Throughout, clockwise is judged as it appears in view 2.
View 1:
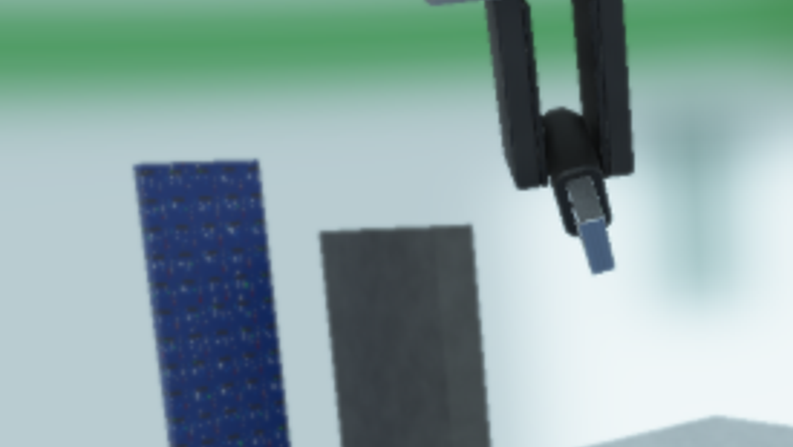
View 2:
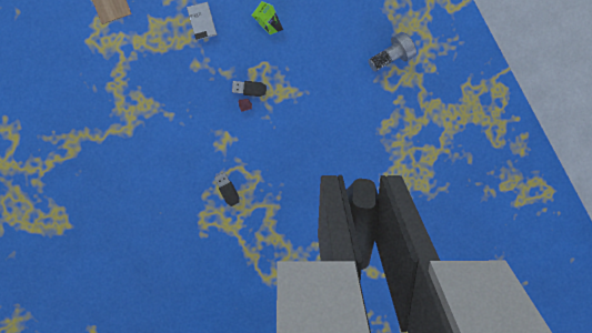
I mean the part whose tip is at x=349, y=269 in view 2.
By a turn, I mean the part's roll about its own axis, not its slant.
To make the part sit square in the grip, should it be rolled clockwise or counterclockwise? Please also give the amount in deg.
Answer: 9 deg counterclockwise

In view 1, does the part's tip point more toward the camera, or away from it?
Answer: Toward

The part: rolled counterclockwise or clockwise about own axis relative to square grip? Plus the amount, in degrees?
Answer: 9 deg clockwise
